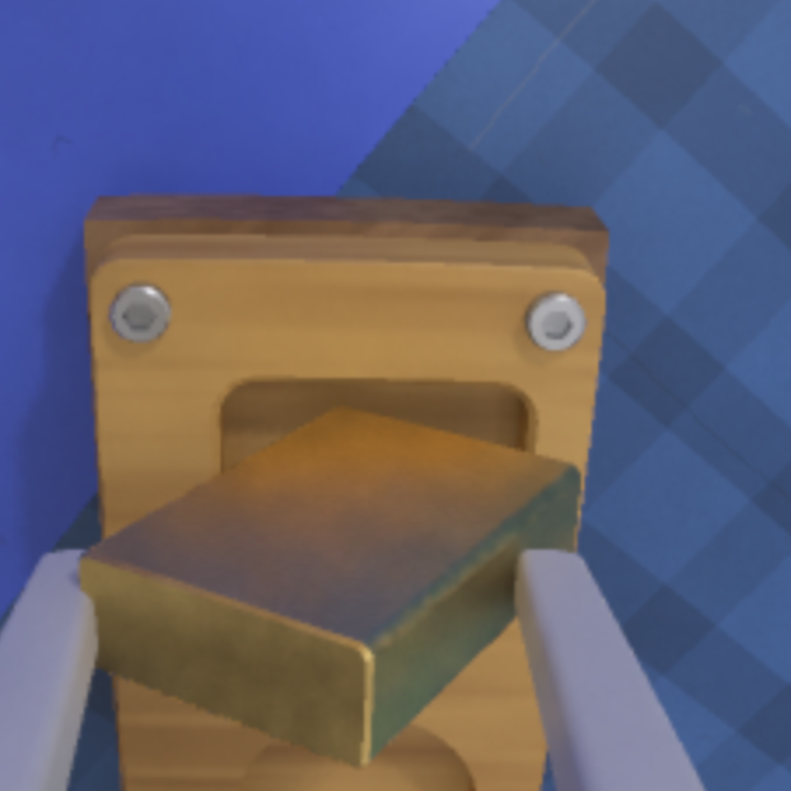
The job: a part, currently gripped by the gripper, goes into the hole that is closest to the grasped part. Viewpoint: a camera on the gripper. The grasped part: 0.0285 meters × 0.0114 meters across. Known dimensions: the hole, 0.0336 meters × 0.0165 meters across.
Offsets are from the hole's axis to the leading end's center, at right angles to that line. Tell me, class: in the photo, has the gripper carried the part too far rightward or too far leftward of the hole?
It has carried it too far rightward.
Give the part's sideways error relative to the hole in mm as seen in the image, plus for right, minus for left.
+8 mm
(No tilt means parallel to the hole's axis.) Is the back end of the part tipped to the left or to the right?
left
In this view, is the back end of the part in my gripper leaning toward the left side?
Yes
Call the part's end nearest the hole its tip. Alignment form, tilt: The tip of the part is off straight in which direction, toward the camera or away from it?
The tip is off straight by 9° away from the camera.
